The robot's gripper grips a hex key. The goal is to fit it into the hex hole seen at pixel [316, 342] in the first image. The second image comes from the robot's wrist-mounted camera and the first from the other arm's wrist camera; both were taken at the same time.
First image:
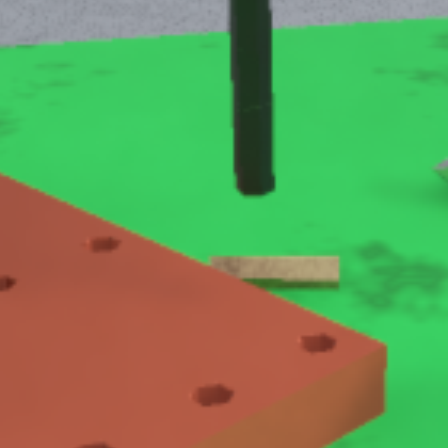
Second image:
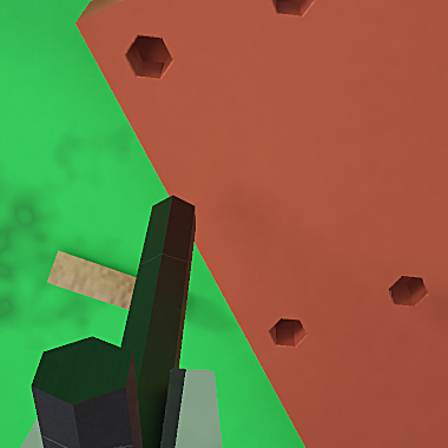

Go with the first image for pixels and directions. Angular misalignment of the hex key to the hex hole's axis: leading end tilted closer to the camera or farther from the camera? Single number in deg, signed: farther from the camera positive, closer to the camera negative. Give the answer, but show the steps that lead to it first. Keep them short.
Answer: If it were straight, the hex key would be seen about 67° from end-on
It's seen about 68° from end-on
Its tail end leans 68 - 67 = 1° farther from the camera, so its leading end points closer to the camera
Final answer: -1
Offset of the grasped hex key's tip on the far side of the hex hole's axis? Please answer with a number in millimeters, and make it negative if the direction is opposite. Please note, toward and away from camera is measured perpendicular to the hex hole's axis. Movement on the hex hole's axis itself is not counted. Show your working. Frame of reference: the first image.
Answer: The first image: leading end at [254, 191], hex hole at [316, 342]
The second image: leading end at [174, 215], hex hole at [149, 57]
Let g be the gap along the axis, d the offset away from the first image's camera, and s the offset to the right in the first image
s ≈ -12.6 mm
In the first image it looks 32.5 mm out along the axis: 0.88 g + 0.48 d + 0.01 s = 32.5
In the second image it looks 23.6 mm out along the axis: 0.31 g + 0.95 d + 0.03 s = 23.6
Solving: g = 28.4 mm, d = 16.0 mm
Final answer: 16.0
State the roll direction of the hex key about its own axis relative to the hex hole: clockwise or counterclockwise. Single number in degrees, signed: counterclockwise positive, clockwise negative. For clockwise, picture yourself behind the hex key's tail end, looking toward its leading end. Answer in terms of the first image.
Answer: -23
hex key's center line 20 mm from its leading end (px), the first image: [252, 101]
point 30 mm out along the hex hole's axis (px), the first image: [315, 214]
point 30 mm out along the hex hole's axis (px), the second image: [129, 113]
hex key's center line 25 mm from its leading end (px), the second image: [160, 295]
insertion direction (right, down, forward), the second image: [0.01, -0.54, 0.84]
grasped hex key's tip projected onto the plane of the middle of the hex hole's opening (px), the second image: [185, 150]
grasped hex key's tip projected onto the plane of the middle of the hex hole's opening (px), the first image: [258, 309]
